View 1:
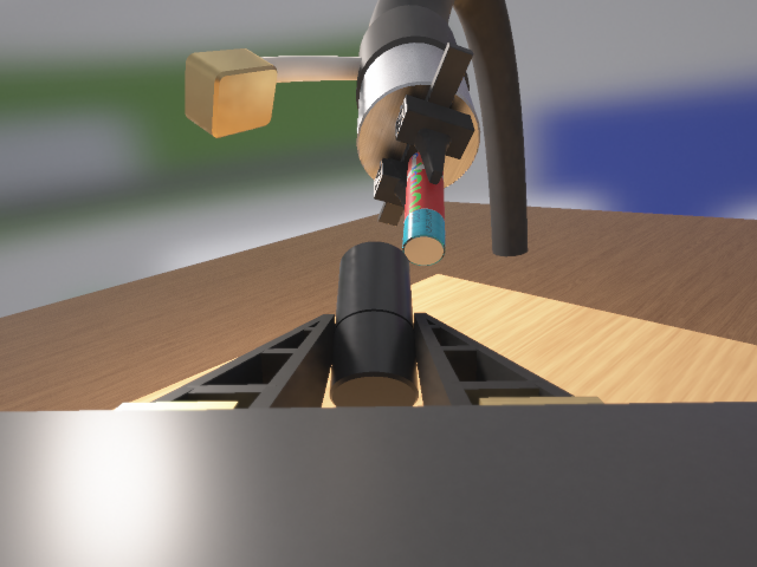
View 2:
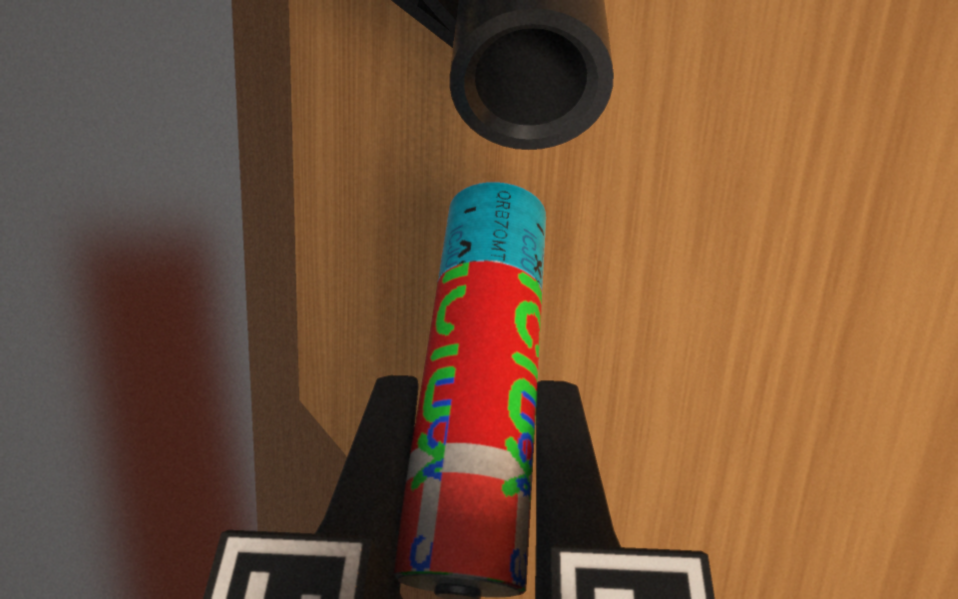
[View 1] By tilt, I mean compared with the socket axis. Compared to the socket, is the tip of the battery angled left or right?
Left.

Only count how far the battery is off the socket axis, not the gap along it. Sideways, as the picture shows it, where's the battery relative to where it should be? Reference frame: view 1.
Too far right

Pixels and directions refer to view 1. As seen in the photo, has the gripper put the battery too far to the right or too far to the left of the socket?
It has put it too far to the right.

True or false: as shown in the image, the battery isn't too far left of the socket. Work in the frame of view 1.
True

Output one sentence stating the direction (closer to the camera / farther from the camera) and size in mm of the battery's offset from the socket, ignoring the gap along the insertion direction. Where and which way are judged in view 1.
The battery is 2.6 mm farther from the camera.

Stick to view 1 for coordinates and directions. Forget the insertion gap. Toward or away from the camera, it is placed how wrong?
Too far away from the camera

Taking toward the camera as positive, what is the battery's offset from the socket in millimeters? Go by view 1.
-2.6 mm
